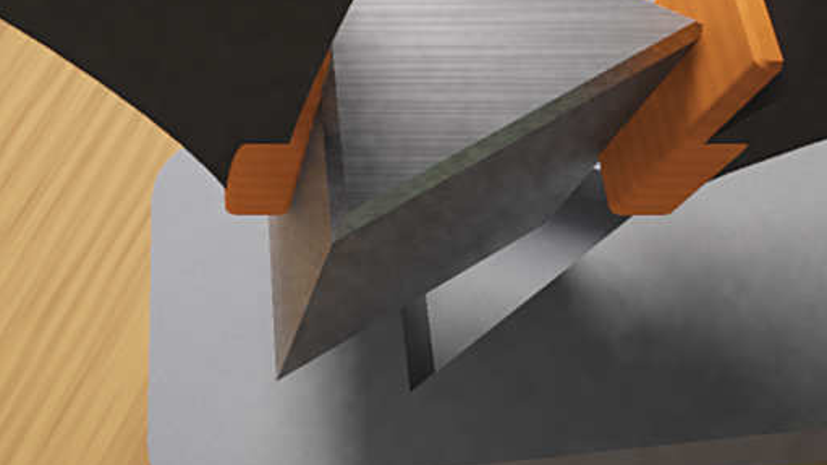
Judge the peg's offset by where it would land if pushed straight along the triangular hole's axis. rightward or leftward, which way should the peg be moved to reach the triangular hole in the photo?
rightward

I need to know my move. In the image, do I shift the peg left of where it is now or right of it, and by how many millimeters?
Right of it, 12 mm

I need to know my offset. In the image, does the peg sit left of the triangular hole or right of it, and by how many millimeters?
Left of it, 12 mm

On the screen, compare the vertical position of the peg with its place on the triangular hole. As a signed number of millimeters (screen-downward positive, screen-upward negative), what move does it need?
-2 mm

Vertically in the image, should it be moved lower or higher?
Higher

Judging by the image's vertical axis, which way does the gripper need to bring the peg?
Up

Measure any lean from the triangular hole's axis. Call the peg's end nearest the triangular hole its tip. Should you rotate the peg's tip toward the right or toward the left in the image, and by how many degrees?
Toward the right, 33°
